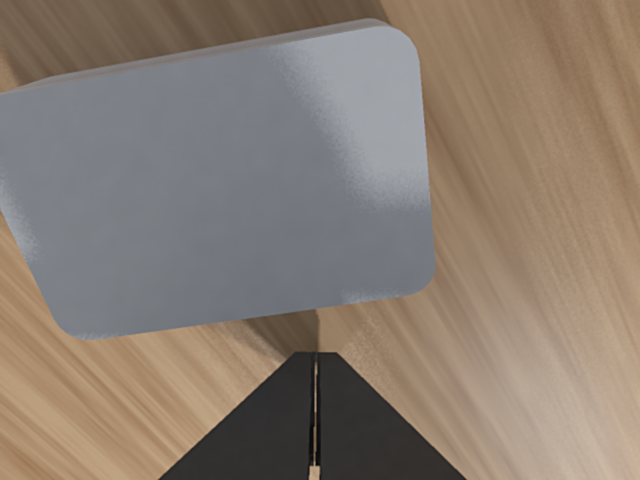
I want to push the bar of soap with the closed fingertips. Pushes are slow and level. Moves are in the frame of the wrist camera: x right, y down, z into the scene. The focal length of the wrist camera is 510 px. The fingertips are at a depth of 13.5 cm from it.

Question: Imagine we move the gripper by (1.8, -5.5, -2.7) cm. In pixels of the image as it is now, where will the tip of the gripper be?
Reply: (400, 142)

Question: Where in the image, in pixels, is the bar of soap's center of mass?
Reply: (225, 184)

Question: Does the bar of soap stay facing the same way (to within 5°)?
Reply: No.
